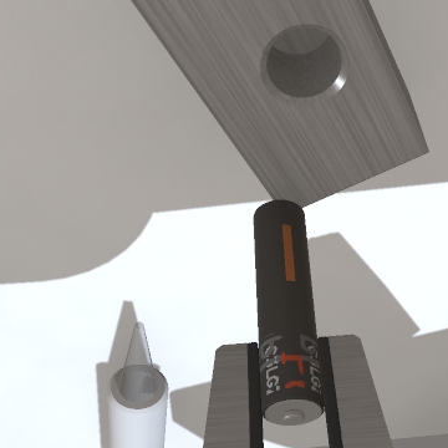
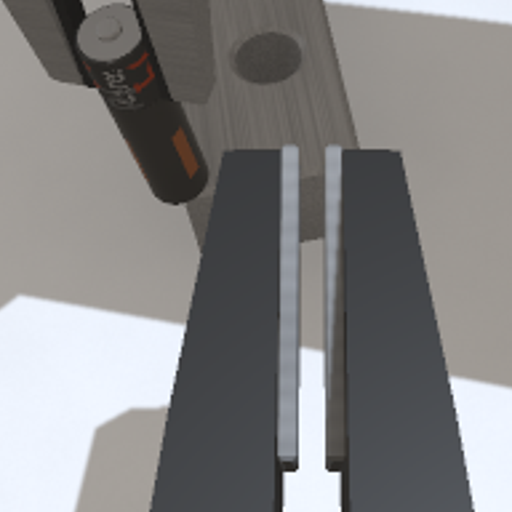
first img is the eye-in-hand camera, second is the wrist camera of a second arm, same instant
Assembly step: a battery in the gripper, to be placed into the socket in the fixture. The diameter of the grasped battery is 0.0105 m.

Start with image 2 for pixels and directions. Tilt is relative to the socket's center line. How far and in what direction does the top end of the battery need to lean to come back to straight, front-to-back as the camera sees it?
5° away from the camera
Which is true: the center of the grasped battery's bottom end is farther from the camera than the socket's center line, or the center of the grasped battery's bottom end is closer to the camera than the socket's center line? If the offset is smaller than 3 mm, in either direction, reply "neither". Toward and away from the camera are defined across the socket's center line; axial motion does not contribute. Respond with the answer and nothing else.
Closer
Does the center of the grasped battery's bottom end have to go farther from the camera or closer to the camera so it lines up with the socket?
Farther
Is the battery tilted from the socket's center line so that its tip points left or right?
Right
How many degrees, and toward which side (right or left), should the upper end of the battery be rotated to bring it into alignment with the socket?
4° to the right
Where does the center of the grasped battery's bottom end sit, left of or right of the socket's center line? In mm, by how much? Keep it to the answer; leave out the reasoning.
20.8 mm left
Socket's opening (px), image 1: (304, 67)
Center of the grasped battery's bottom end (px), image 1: (278, 216)
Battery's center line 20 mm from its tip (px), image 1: (284, 296)
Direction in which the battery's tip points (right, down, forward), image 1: [-0.06, -0.81, 0.58]
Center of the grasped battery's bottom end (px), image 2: (179, 178)
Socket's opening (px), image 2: (267, 53)
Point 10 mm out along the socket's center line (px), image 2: (261, 18)
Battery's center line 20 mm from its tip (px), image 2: (151, 119)
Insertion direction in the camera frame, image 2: [0.09, 0.68, 0.73]
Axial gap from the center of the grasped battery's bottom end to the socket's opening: 1.6 mm
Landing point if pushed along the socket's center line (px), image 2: (181, 183)
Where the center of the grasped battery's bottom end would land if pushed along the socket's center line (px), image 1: (278, 210)
